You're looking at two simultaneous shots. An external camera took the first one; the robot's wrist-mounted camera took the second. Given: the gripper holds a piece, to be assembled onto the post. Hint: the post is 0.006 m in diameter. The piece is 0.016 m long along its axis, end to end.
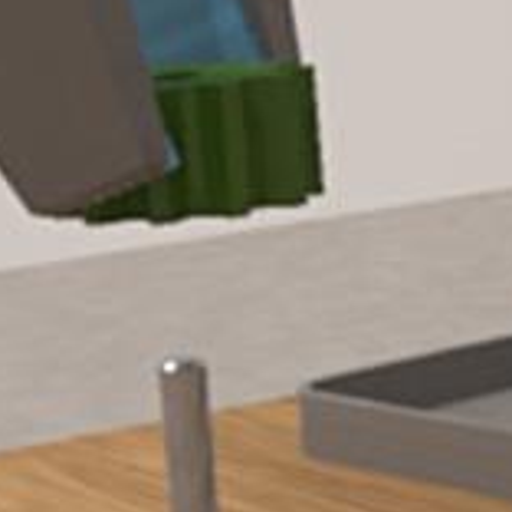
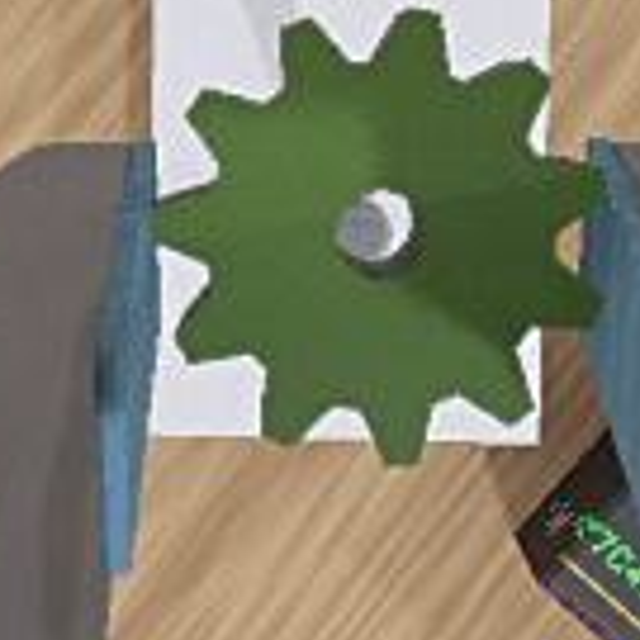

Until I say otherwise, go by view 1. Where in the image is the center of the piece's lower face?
x=188, y=204
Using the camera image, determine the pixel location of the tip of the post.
x=181, y=359
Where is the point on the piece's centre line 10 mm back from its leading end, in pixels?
x=181, y=121
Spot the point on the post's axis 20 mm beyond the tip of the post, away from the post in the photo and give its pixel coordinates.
x=168, y=196
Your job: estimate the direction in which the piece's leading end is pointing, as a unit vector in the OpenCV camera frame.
[0.09, 0.99, 0.09]
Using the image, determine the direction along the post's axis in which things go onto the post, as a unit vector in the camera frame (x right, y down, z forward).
[0.09, 0.99, 0.09]
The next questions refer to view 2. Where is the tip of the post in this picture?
x=359, y=233
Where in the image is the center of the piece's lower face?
x=370, y=220
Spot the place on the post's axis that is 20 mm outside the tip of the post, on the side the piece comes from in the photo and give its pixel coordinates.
x=370, y=254
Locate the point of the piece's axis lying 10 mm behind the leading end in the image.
x=376, y=230
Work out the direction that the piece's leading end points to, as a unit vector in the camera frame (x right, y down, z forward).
[0.00, -0.01, 1.00]
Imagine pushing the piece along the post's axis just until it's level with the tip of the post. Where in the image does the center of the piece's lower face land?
x=360, y=204
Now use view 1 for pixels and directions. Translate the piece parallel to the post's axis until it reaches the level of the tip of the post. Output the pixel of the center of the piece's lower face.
x=201, y=359
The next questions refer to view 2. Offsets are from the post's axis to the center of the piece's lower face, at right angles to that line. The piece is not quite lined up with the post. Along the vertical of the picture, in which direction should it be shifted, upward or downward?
Downward
